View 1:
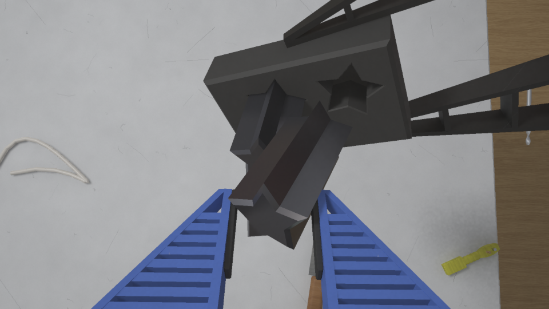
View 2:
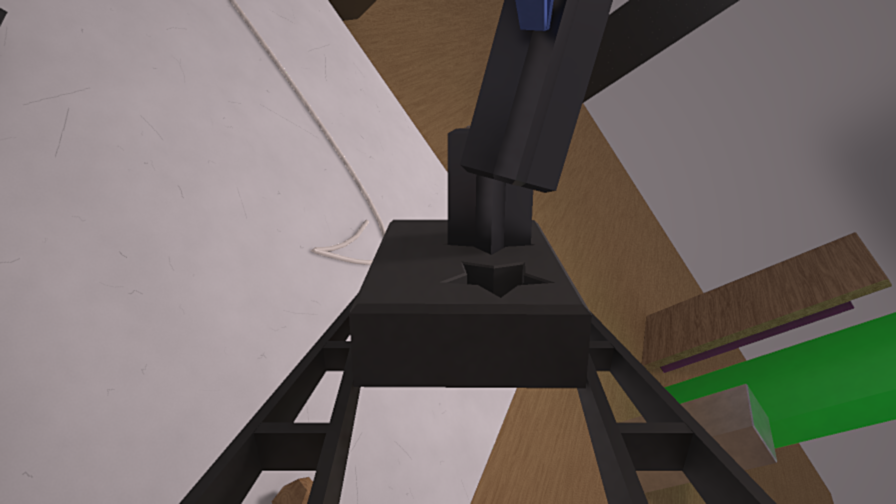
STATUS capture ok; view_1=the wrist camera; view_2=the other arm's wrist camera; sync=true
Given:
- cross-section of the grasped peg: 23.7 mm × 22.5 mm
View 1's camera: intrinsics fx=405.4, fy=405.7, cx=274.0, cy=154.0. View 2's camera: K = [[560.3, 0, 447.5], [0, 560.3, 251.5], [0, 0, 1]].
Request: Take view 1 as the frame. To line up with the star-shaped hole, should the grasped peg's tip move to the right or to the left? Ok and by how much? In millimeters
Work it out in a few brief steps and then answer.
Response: Tip at [320, 129], star-shaped hole at [349, 92]
Gap along the axis ≈ 21.1 mm
Pushed straight in, it lands at [326, 92]
Its miss has a component of 22.0 px to the left
Scale that way ≈ 2.57 px/mm
Offset = 22.0 / 2.57 = 8.6 mm
=> 8.6 mm right

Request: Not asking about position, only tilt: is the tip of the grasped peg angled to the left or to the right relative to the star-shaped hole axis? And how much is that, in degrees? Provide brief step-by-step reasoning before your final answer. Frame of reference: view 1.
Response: Tip at [320, 129]
30 mm back along its center line: [290, 179]
If it were straight, that would be at [310, 196]
The difference has a component of 20.7 px to the left
At about 3.23 px/mm, that's 20.7 / 3.23 = 6.4 mm
Its rear end leans asin(6.4 / 30) = 12° that way, so its tip points to the right
=> 12° right

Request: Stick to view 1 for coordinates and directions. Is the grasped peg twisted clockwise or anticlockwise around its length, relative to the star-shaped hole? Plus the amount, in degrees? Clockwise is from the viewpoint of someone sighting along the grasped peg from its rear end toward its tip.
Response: 4° anticlockwise

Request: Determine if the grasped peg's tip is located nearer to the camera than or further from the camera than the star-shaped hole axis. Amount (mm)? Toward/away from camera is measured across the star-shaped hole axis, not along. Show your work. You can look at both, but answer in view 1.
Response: View 1: tip at [320, 129], star-shaped hole at [349, 92]
View 2: tip at [504, 181], star-shaped hole at [496, 276]
Let g be the gap along the axis, d the offset away from view 1's camera, and s the offset to the right in view 1
s ≈ -8.5 mm
In view 1 it looks 14.0 mm out along the axis: 0.64 g + 0.77 d + 0.03 s = 14.0
In view 2 it looks 22.7 mm out along the axis: 0.94 g + 0.09 d - 0.32 s = 22.7
Solving: g = 21.2 mm, d = 0.9 mm
=> 0.9 mm further

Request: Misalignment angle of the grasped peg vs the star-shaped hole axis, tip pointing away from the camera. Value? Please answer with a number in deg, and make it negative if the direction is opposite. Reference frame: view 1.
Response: 11
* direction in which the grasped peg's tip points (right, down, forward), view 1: [0.39, -0.56, 0.73]
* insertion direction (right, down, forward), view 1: [0.19, -0.74, 0.65]
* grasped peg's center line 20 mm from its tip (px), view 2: [527, 99]
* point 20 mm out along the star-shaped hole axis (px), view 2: [498, 192]
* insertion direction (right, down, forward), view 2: [0.00, 0.96, 0.29]
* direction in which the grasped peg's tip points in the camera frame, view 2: [-0.26, 0.95, 0.16]
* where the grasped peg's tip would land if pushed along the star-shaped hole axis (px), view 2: [501, 265]
